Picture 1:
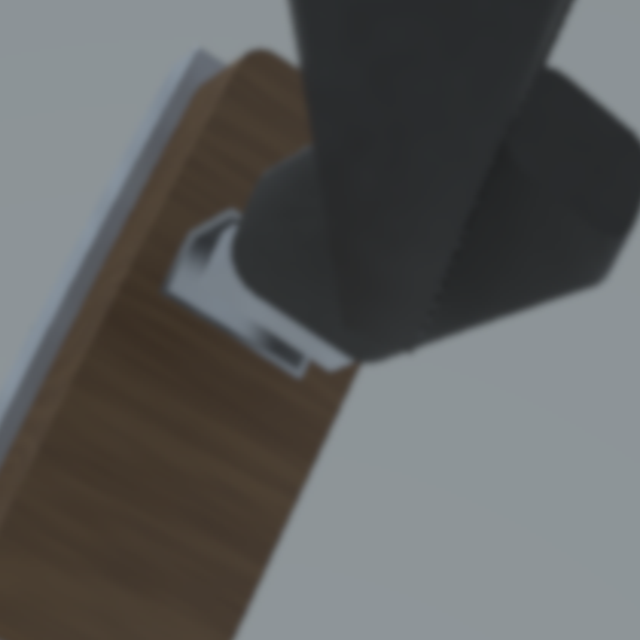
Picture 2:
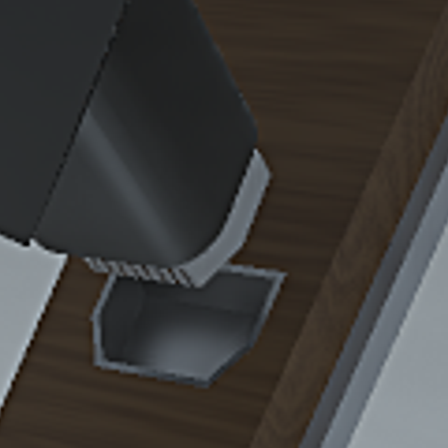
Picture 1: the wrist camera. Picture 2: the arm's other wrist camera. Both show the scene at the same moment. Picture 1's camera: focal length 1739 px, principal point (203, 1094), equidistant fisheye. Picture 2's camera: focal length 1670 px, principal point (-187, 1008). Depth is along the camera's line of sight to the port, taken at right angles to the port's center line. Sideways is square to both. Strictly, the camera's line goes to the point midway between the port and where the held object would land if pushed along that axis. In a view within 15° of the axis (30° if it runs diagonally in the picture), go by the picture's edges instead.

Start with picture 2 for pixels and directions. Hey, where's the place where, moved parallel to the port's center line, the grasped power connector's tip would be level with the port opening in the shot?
(199, 289)
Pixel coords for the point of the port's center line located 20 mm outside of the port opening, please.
(122, 208)
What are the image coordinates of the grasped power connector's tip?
(169, 223)
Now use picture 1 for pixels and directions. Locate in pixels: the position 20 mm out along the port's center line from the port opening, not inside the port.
(342, 248)
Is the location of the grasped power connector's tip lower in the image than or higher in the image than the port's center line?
lower
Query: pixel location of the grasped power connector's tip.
(283, 285)
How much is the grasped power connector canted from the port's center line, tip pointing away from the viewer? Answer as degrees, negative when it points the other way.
-5
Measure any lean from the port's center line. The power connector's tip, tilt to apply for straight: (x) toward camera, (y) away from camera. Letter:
y
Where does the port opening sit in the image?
(255, 286)
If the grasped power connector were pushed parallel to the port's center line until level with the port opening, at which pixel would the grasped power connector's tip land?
(234, 306)
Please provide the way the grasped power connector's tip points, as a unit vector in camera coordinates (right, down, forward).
[-0.48, -0.14, 0.87]
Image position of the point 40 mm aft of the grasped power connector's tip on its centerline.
(521, 176)
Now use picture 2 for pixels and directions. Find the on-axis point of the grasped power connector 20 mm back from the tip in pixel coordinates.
(96, 112)
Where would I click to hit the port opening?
(176, 318)
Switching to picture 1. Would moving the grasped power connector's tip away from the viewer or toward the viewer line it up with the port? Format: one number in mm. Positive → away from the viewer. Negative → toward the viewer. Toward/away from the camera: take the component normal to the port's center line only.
4
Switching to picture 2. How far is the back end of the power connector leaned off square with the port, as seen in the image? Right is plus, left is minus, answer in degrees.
-5°
